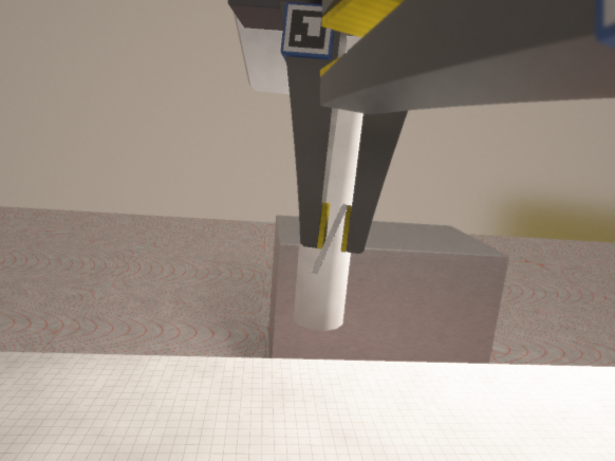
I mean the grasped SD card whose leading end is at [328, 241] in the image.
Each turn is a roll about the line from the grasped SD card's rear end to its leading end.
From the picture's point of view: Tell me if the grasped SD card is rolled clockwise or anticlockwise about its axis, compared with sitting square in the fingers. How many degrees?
18 deg clockwise
